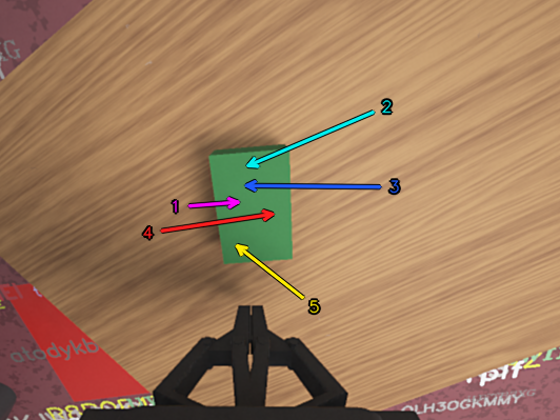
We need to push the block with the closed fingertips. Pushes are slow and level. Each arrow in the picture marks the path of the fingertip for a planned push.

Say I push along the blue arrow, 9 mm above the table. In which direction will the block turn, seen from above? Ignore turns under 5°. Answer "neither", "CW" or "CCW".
CCW

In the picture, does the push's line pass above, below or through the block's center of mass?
Above it

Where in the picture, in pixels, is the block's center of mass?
(253, 204)

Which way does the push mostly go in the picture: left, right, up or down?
left

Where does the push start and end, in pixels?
From (379, 186) to (246, 185)
